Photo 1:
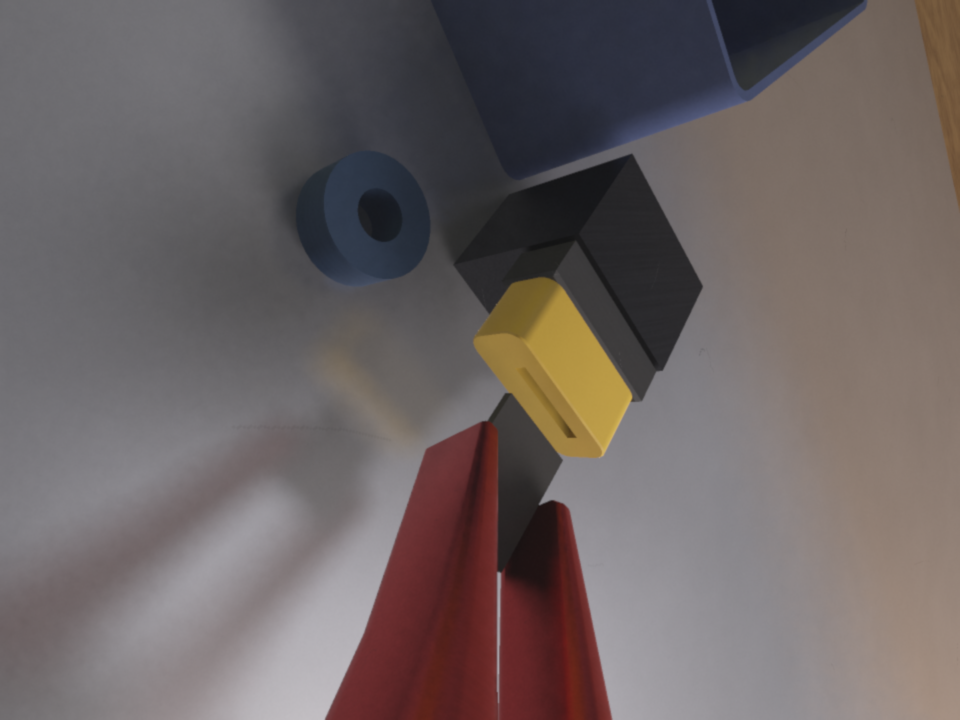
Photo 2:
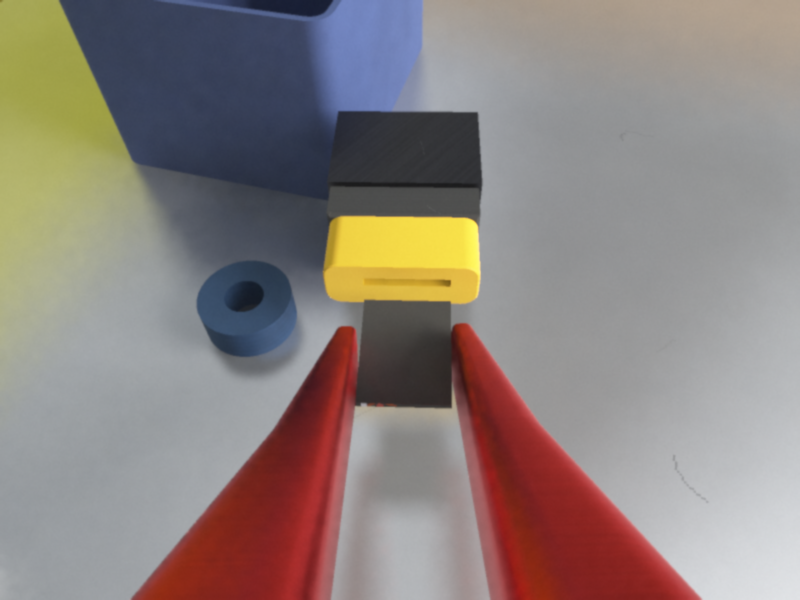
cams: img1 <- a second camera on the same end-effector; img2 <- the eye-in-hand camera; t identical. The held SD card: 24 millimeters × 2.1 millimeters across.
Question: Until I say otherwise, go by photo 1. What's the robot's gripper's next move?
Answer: It's lined up and straight, so slide it straight in.
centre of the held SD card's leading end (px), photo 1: (535, 427)
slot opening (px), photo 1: (547, 404)
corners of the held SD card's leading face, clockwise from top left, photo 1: (505, 392), (511, 392), (563, 459), (556, 459)
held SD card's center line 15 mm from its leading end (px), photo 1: (505, 477)
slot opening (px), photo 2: (406, 282)
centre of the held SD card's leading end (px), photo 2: (407, 302)
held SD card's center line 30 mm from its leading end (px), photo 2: (403, 398)
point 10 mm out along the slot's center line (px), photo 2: (405, 310)
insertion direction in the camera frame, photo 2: [0.04, -0.80, 0.60]
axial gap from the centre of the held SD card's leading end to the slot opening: 7.0 mm
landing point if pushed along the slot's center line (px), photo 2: (408, 282)
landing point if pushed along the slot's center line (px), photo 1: (547, 405)
